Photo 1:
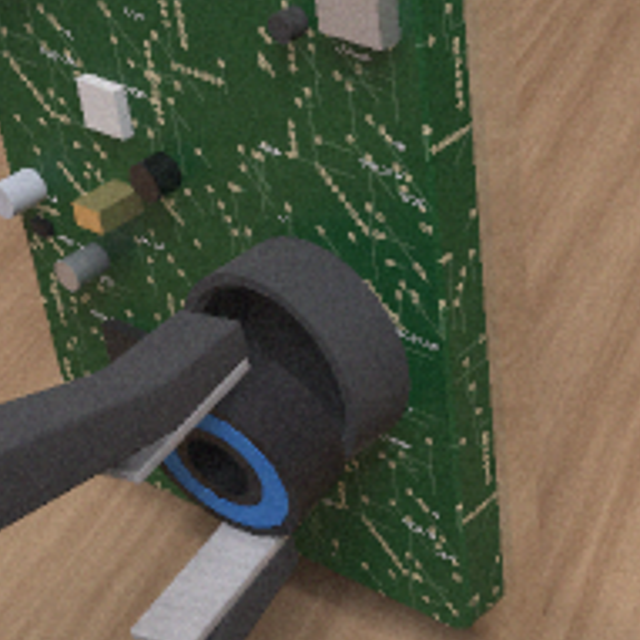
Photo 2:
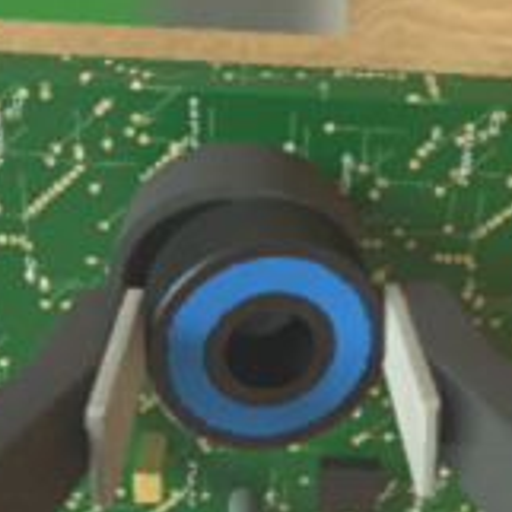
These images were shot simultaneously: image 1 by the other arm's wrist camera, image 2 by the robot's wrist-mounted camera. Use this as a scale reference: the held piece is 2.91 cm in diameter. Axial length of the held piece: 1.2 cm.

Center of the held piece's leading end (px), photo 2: (257,298)
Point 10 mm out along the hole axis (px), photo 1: (221,409)
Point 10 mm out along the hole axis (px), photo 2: (231,344)
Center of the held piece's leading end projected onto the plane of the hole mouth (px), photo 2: (258,277)
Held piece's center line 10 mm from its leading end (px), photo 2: (268,342)
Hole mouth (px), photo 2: (236,297)
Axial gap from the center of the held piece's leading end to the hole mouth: 4.8 mm
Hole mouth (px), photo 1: (267,377)
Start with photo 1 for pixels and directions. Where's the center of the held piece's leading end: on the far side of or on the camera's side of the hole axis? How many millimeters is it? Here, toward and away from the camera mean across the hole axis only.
Camera's side, 0.5 mm
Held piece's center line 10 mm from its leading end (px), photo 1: (225,460)
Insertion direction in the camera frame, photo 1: [0.54, -0.53, 0.65]
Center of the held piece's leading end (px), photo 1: (265,416)
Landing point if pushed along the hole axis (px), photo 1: (286,400)
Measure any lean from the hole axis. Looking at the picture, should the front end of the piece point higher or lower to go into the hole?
lower
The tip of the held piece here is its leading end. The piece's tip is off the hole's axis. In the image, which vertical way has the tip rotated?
Up
